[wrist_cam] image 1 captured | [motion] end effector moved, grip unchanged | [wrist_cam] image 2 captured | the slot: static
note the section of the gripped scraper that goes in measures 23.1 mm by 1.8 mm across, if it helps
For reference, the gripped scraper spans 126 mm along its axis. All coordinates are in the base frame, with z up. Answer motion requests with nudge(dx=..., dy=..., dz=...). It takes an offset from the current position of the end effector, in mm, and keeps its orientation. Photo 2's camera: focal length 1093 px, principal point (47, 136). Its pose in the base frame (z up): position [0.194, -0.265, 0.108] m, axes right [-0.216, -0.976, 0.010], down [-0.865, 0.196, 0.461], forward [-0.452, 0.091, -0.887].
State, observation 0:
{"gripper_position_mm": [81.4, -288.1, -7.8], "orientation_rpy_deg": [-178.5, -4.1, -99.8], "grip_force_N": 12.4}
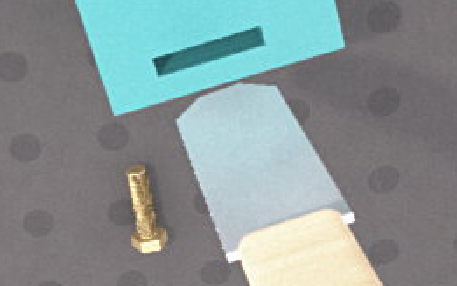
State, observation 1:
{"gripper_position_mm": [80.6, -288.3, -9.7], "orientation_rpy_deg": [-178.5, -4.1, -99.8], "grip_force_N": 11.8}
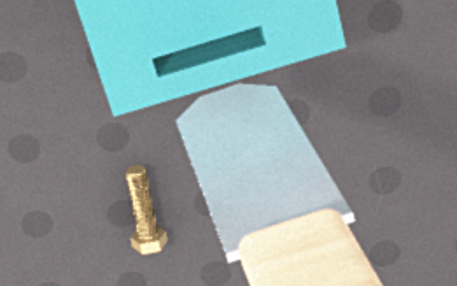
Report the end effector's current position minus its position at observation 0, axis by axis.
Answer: [-0.8, -0.2, -1.9]
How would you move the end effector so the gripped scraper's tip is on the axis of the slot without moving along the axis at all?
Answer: nudge(dx=5.3, dy=0.1, dz=0.0)
